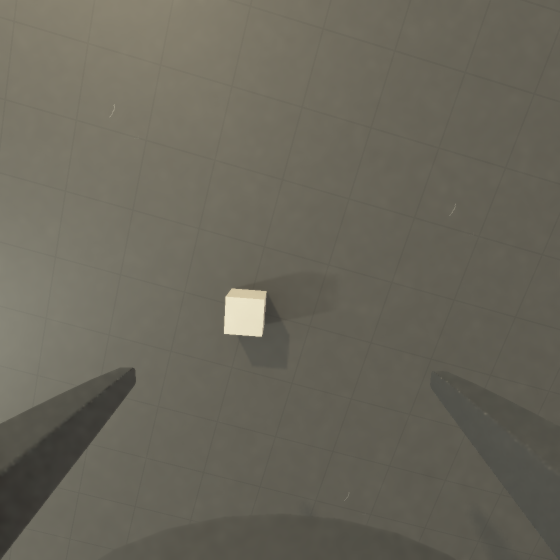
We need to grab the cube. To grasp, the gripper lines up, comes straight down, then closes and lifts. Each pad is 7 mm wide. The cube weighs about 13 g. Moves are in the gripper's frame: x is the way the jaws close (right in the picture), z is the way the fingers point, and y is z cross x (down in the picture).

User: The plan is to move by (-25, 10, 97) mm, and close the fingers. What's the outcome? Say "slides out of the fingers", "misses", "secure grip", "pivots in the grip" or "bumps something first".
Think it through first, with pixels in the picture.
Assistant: Open fingertips: (163, 320) and (327, 322)
Their height above the table: 13 mm
Way in: clear.
The fingers overlap it by 12 mm from their tips.
Width at the pads: 24 mm
Once gripped, the pads press on it head-on.
Weight: about 13 g
Center of mass: (246, 311), 7 mm horizontally from the middle of where it's gripped
The pads can hold that.
Answer: secure grip

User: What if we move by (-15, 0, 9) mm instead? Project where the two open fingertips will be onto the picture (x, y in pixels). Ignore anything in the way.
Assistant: (108, 364) and (383, 367)

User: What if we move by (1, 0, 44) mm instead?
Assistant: (176, 334) and (394, 336)
